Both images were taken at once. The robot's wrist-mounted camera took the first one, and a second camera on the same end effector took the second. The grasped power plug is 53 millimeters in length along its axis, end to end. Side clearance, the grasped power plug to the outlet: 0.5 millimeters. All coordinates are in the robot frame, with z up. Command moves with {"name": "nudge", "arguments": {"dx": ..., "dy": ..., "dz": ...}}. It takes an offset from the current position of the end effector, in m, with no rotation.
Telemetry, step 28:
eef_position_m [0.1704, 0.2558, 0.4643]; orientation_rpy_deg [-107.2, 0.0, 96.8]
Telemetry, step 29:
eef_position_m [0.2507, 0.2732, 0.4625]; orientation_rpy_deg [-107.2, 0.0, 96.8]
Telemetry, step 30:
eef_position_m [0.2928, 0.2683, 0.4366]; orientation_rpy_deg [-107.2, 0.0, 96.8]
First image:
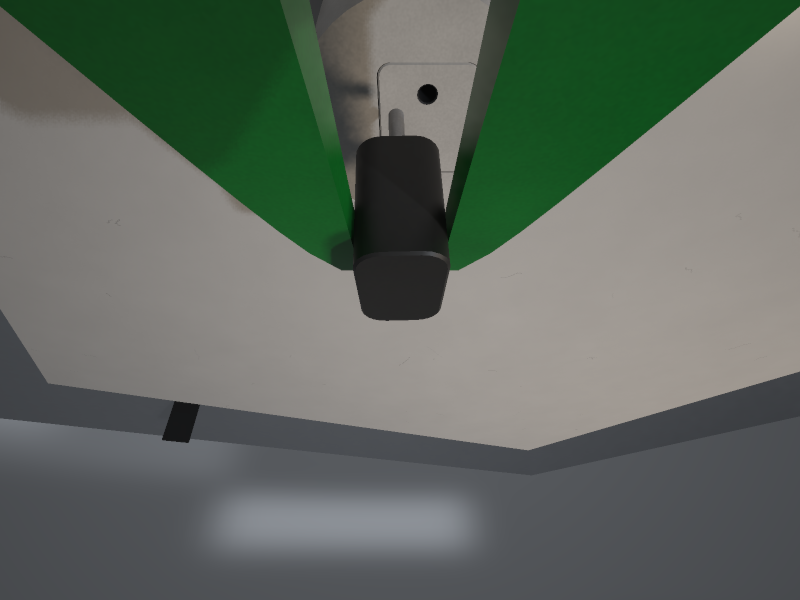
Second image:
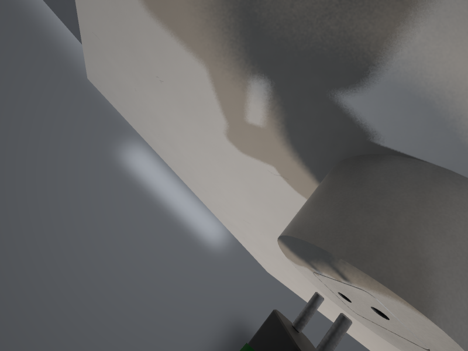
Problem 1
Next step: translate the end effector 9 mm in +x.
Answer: {"name": "nudge", "arguments": {"dx": 0.0090, "dy": 0.0000, "dz": 0.0000}}

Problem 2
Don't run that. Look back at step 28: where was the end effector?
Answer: [0.1704, 0.2558, 0.4643]
